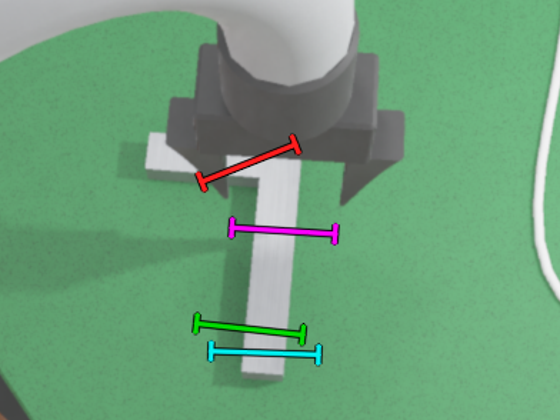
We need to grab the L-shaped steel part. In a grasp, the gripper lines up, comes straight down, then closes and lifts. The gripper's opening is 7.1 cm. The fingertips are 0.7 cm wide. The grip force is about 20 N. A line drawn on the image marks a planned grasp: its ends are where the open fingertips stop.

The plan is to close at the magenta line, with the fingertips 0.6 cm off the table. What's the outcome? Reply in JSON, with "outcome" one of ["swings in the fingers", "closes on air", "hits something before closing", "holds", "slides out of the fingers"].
{"outcome": "holds"}
